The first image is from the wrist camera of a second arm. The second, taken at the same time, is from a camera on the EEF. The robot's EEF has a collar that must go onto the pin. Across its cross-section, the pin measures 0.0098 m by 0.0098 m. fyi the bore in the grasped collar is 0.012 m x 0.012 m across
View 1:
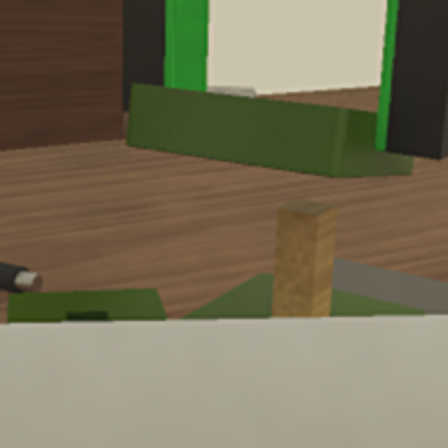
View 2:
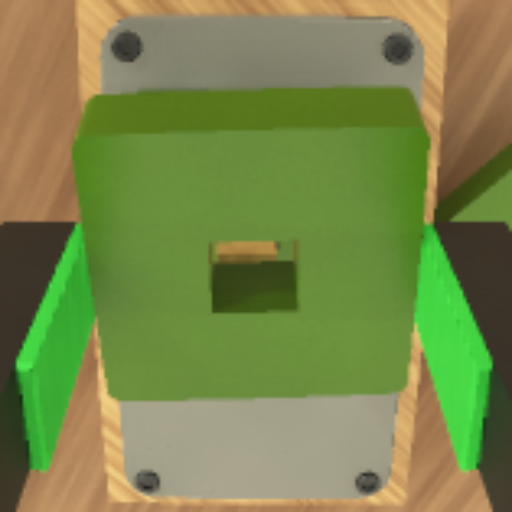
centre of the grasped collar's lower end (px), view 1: (274, 161)
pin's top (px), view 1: (308, 206)
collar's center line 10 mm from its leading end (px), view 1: (281, 112)
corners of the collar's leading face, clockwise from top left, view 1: (120, 145), (230, 148), (414, 175), (336, 178)
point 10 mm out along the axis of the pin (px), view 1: (310, 162)
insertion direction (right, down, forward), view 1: [-0.04, 0.95, 0.29]
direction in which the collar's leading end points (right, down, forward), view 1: [-0.12, 0.99, 0.12]
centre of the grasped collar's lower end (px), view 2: (253, 228)
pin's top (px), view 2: (246, 281)
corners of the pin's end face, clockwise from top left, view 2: (216, 254), (276, 254), (275, 308), (216, 307)
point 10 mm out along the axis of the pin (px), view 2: (245, 309)
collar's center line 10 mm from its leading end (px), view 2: (254, 268)
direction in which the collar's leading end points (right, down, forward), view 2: [-0.02, -0.55, 0.83]
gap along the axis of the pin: 12.8 mm
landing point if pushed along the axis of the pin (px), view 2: (253, 197)
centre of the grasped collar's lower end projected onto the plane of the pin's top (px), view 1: (271, 221)
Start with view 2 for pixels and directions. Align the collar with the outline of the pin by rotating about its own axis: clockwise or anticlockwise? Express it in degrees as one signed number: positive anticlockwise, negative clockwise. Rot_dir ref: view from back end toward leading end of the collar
-2
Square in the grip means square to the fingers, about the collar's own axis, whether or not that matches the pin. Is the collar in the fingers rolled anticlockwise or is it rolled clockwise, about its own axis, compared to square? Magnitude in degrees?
1° anticlockwise
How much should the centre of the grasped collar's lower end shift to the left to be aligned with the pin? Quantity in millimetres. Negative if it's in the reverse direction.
+1.0
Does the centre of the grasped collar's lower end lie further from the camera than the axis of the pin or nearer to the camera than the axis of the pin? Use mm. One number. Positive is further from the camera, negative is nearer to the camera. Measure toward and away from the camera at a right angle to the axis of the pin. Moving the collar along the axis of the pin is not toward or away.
-14.8
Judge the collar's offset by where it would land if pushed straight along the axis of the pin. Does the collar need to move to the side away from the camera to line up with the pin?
Yes
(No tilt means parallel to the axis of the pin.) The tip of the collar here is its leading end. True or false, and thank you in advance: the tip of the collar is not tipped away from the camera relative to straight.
True
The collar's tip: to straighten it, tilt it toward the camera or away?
Away, by 11°.
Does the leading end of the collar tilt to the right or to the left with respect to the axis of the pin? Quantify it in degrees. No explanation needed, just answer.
1° left
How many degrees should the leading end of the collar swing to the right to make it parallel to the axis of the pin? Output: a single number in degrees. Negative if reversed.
+1
